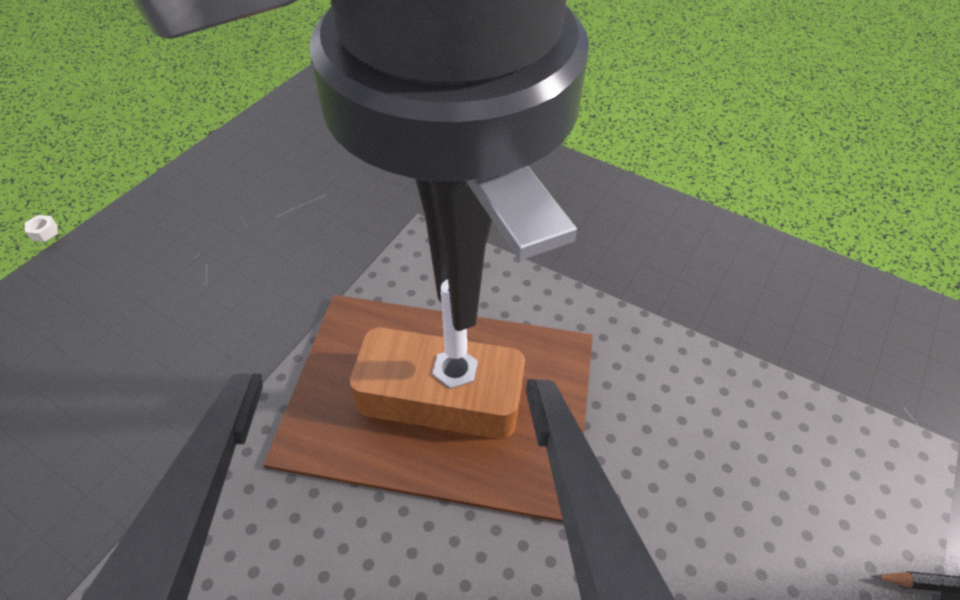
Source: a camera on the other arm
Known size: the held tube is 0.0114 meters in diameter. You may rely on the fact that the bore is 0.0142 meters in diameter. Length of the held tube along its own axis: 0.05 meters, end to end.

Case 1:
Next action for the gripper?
It's lined up and straight, so push it straight in.
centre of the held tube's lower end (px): (455, 349)
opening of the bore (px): (455, 366)
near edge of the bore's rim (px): (455, 378)
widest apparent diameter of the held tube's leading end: 22 px
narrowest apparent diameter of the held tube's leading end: 18 px
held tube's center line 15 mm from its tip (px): (455, 332)
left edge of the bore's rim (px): (441, 367)
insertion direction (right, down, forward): [-0.01, 0.62, 0.78]
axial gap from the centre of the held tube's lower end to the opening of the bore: 17.1 mm
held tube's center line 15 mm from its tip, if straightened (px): (455, 332)
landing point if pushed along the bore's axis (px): (456, 367)
